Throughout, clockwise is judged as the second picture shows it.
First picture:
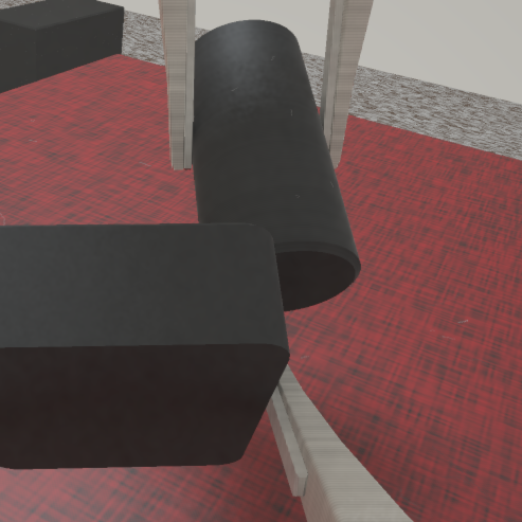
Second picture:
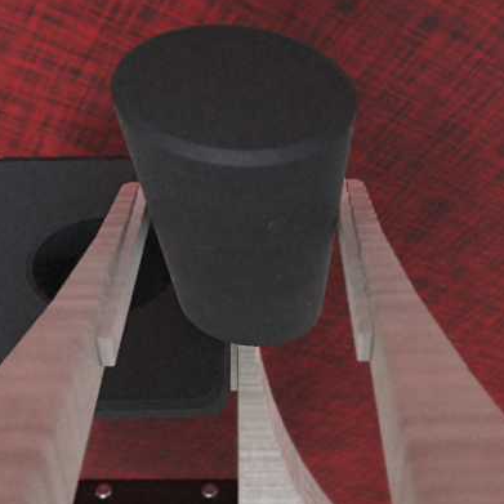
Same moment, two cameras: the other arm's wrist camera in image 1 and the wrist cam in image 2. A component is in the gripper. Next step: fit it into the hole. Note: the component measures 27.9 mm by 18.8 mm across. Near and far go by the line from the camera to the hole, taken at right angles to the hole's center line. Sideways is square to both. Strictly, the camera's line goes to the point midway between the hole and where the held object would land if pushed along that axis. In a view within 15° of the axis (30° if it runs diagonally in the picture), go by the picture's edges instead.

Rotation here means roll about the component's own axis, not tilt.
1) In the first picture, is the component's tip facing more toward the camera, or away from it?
Toward

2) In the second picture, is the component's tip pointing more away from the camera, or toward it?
Away

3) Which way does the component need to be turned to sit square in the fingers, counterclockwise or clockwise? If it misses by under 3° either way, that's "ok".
Counterclockwise
